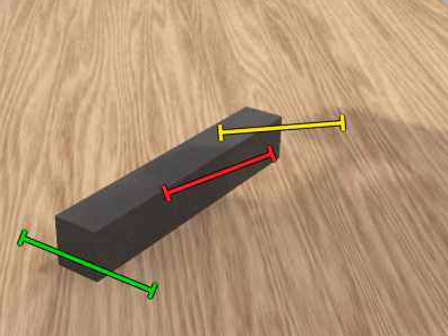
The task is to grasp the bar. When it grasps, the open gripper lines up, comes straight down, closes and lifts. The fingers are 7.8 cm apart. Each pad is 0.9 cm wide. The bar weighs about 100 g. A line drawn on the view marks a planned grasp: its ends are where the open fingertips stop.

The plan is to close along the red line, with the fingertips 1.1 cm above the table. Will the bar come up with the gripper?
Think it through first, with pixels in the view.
Open fingertips: [166, 193] and [271, 153]
Way in: a finger hits the bar at [161, 164].
Answer: No.
